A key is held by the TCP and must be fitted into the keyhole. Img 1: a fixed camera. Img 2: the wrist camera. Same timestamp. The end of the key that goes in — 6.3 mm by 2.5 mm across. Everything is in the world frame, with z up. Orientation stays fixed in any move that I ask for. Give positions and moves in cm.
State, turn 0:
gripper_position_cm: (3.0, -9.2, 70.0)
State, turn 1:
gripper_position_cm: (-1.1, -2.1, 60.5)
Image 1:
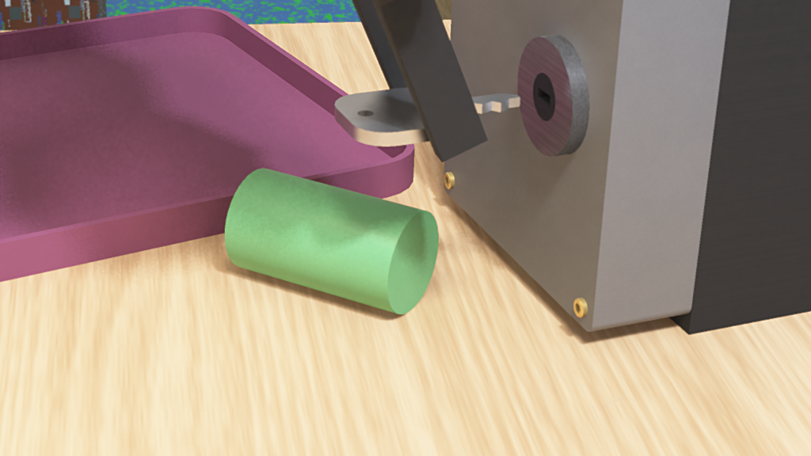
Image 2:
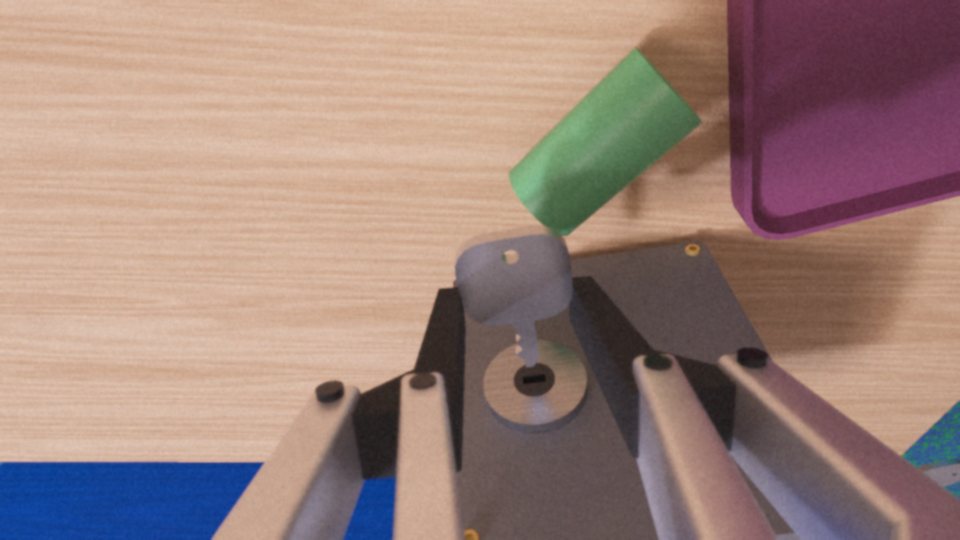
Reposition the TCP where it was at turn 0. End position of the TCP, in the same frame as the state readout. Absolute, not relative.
(3.0, -9.2, 70.0)
